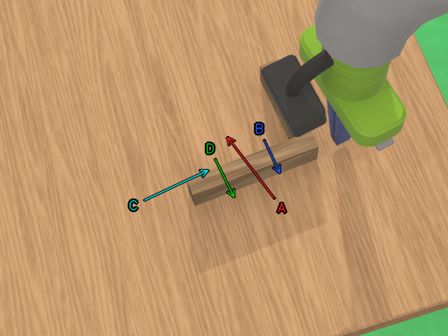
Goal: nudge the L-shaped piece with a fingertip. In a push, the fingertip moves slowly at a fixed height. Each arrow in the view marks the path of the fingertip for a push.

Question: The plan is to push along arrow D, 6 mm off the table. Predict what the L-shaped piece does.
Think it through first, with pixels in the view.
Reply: The push goes from (215, 159) to (233, 196).
In the view, it goes mostly down.
The center of mass is at (266, 142).
The push's line passes left of the center of mass.
Pushing down, left of the center of mass, turns it counterclockwise.
Answer: It slides, and turns counterclockwise by about 25° (seen from above).
